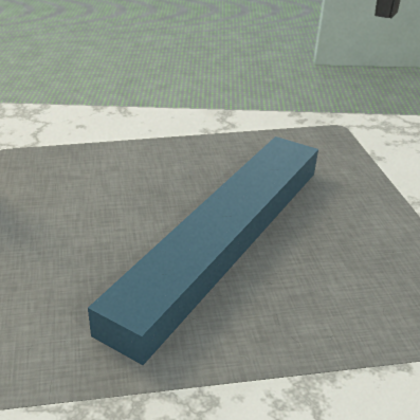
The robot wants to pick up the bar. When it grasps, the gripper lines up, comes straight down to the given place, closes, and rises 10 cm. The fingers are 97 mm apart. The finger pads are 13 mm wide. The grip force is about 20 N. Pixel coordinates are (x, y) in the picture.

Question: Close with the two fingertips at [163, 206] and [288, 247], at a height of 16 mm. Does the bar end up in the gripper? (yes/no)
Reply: yes
